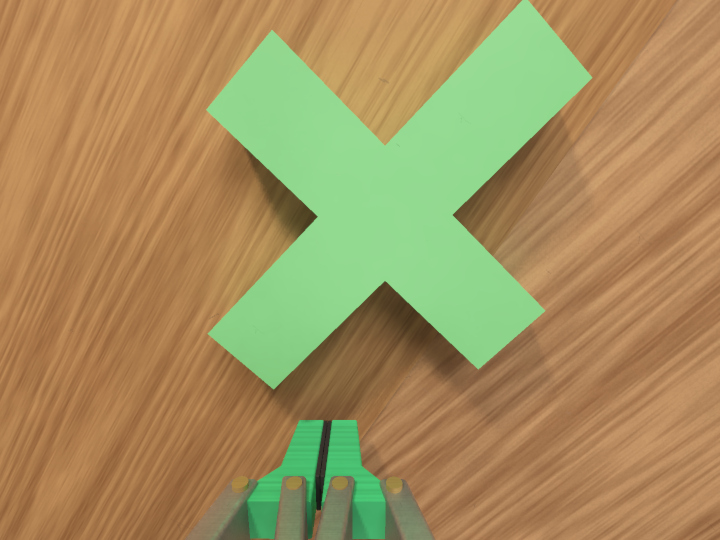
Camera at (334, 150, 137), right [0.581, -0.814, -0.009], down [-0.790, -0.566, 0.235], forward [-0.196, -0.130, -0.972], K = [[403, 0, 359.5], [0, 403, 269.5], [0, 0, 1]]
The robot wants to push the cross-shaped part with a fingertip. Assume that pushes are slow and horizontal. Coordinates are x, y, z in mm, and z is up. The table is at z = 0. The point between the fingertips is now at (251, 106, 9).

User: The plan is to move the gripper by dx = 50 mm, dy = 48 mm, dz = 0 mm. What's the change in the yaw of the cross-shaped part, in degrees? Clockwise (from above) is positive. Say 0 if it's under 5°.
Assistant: 29
